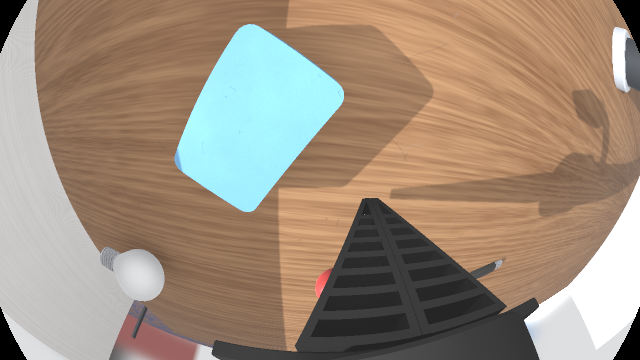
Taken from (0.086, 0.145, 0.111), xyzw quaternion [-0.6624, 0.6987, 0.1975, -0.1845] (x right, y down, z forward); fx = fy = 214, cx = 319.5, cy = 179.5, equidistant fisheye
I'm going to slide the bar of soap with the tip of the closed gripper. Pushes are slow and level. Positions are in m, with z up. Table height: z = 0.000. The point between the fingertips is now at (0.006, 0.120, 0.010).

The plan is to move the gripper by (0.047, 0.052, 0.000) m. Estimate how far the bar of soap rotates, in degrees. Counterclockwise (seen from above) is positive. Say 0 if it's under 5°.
0

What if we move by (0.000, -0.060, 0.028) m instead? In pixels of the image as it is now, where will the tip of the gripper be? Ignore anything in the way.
(473, 224)

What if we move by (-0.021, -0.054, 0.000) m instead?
(437, 221)
